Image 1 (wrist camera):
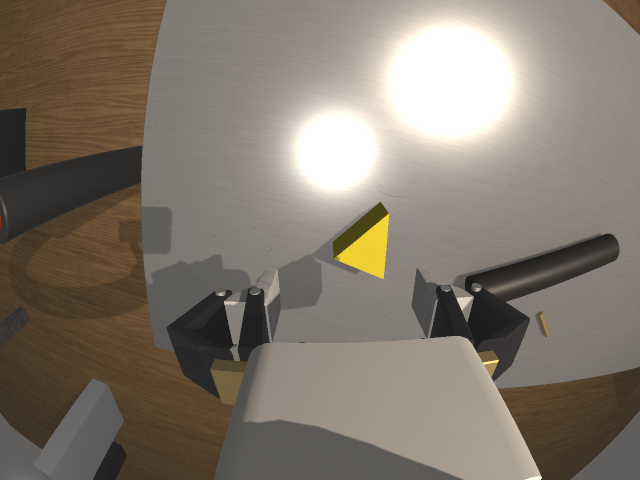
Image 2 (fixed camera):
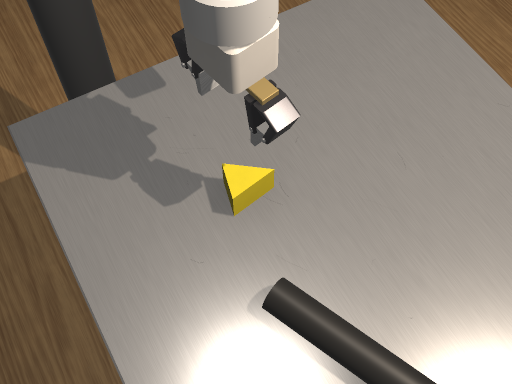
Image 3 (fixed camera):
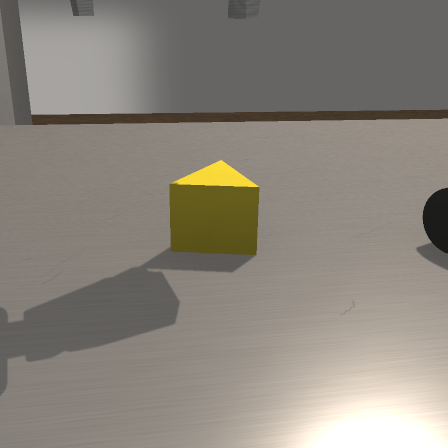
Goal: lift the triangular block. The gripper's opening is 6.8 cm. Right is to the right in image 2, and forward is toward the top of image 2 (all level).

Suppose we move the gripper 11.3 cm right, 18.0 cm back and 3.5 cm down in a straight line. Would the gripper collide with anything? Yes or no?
No
